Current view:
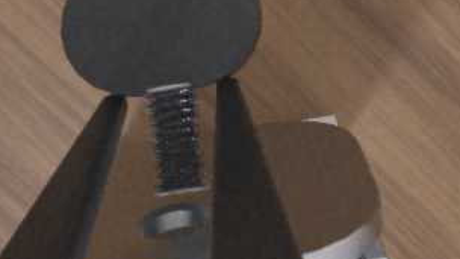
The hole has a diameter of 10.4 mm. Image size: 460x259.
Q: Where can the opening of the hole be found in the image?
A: (174, 220)
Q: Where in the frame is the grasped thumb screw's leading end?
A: (182, 192)
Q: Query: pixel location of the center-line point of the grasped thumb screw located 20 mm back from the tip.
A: (169, 74)
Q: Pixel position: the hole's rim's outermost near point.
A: (176, 235)
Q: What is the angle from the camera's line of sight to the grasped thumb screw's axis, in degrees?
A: 88°
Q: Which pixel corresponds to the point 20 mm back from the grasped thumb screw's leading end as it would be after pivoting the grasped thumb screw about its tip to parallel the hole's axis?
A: (164, 78)
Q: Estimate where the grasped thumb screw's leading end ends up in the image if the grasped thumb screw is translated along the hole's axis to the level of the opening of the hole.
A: (185, 208)
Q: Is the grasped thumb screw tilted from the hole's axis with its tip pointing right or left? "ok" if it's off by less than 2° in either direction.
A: left
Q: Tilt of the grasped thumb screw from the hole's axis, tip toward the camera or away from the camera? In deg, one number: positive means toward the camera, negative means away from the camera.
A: +21
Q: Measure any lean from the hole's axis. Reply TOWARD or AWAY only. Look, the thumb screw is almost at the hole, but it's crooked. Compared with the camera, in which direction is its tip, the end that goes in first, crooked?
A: TOWARD
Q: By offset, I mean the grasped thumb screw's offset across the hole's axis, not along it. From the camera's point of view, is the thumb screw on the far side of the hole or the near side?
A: The far side
